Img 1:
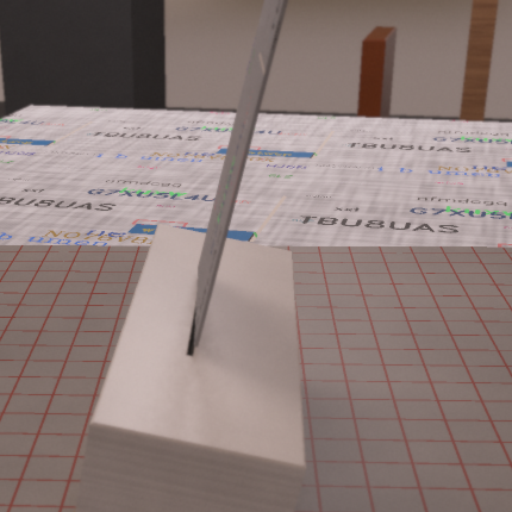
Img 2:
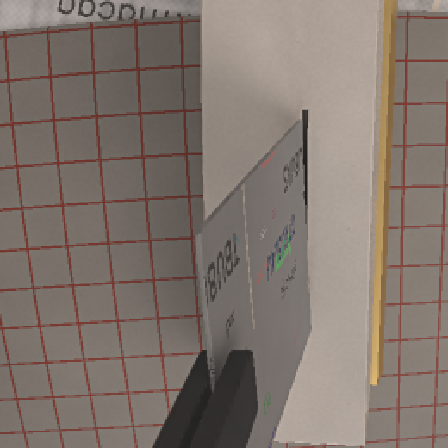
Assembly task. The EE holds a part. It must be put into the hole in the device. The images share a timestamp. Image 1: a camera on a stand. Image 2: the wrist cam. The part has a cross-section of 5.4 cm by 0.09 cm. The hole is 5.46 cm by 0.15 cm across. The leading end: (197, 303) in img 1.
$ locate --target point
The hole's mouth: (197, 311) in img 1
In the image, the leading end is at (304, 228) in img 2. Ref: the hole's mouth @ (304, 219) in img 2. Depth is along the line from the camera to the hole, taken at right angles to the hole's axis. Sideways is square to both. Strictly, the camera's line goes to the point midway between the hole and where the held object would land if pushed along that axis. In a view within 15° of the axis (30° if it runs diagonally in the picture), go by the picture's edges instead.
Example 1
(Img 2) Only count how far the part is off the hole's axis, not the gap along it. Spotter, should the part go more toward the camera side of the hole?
Yes
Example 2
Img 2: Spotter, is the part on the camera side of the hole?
No
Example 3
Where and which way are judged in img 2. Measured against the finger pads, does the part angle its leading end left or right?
right
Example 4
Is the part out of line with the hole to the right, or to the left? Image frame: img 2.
right
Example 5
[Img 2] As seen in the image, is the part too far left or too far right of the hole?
Too far right
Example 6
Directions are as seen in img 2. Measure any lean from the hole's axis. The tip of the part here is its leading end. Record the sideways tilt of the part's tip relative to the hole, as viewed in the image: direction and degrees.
Right, 2°
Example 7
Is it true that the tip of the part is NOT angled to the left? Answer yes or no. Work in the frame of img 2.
yes
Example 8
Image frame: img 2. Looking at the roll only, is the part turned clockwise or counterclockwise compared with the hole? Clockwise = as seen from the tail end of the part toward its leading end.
counterclockwise
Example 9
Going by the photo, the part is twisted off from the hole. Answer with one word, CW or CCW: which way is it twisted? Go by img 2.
CCW
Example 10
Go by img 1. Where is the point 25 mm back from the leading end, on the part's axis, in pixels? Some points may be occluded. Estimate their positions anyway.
(222, 206)
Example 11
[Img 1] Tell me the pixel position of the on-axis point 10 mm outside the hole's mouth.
(205, 273)
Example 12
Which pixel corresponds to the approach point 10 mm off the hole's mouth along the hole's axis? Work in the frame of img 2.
(298, 232)
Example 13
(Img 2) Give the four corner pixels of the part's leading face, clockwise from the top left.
(298, 125), (302, 125), (311, 324), (308, 324)
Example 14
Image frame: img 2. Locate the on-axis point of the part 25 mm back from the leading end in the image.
(286, 263)
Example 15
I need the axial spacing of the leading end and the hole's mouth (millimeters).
1.3
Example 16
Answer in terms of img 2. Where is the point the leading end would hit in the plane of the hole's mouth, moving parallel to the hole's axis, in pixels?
(305, 226)
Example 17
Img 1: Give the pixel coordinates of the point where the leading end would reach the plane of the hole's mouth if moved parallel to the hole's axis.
(196, 308)
